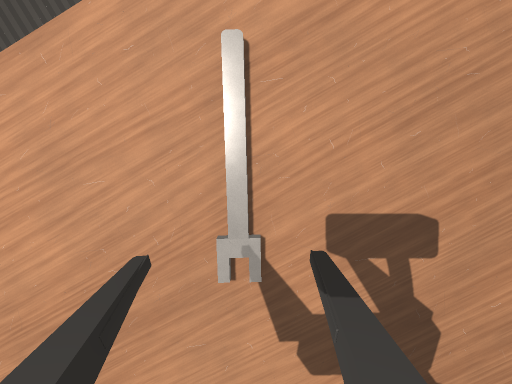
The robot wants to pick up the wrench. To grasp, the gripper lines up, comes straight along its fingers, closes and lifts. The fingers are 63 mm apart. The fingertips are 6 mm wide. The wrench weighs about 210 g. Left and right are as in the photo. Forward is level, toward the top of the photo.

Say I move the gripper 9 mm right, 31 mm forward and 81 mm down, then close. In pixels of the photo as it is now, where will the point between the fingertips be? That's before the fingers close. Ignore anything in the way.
[255, 172]

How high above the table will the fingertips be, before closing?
8 mm

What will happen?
It's held firmly, and lifts cleanly.

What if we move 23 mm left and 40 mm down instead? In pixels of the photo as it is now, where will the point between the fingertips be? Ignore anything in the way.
[197, 230]

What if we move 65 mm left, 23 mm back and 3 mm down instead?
[75, 306]

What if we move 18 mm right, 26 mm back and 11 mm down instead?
[273, 304]
